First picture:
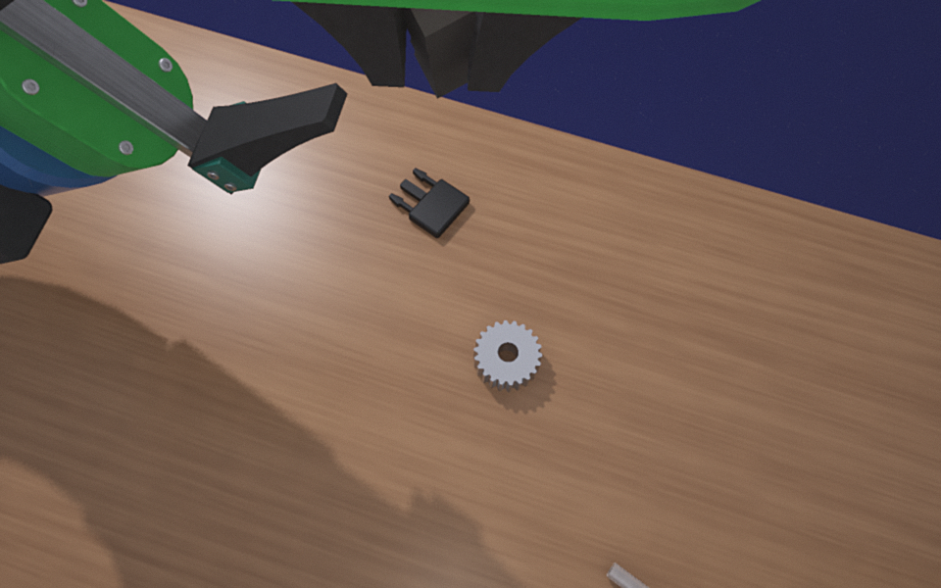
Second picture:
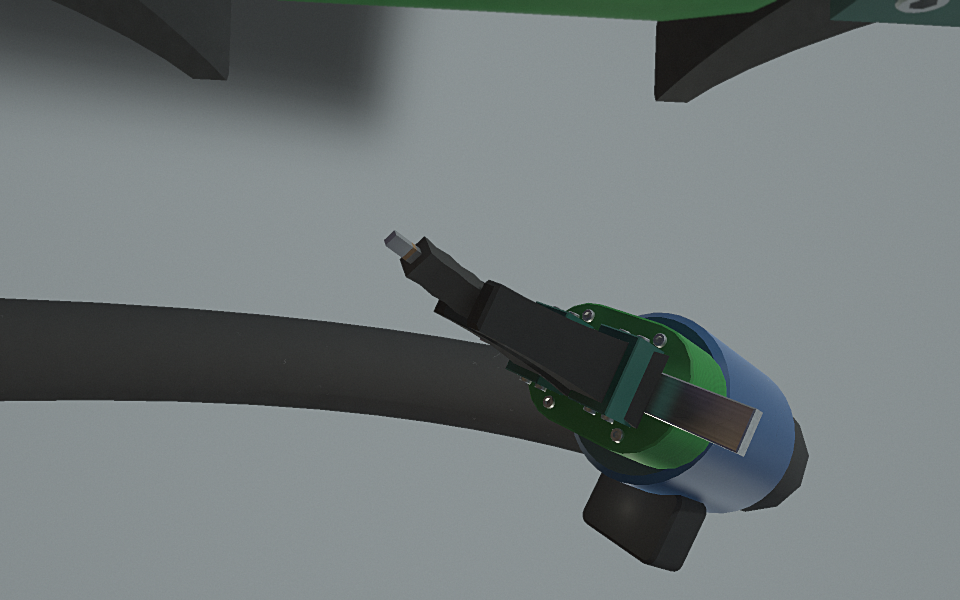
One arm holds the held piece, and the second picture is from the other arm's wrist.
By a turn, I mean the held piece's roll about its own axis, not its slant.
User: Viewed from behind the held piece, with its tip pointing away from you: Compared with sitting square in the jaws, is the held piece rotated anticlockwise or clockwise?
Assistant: anticlockwise
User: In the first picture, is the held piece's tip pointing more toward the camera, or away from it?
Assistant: away
